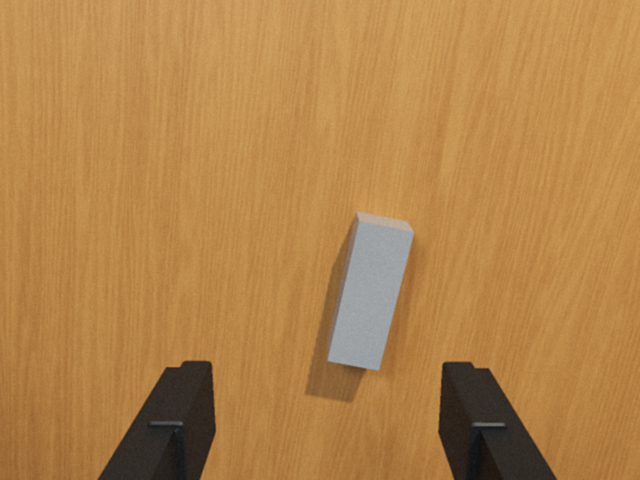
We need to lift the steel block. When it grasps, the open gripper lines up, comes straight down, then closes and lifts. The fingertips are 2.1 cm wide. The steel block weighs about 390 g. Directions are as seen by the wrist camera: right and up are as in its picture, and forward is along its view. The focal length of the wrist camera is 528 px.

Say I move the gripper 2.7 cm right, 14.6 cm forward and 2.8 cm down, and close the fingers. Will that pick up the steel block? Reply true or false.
false

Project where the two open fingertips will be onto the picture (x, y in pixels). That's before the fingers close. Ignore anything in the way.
(313, 370) and (428, 371)
